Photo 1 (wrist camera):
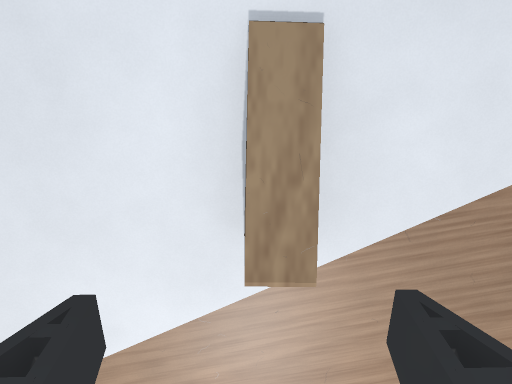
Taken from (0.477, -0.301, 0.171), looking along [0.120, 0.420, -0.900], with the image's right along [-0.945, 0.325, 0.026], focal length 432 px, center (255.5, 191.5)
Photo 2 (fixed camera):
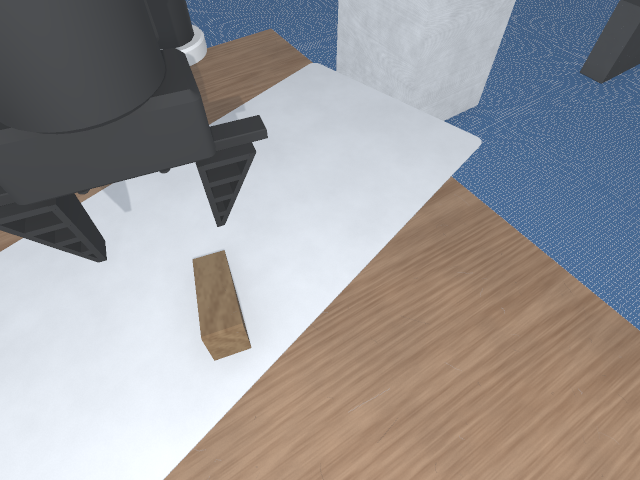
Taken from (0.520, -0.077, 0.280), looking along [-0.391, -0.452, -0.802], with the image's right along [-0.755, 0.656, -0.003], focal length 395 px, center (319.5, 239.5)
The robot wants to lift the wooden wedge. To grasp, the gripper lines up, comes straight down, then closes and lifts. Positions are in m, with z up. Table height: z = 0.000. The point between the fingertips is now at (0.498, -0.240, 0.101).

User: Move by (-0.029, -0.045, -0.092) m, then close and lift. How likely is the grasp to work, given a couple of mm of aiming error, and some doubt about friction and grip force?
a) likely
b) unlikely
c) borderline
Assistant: b

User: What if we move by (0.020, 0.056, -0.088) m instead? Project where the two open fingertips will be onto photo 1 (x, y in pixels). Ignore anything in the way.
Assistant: (178, 285) and (312, 283)

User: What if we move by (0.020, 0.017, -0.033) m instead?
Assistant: (100, 304) and (303, 300)
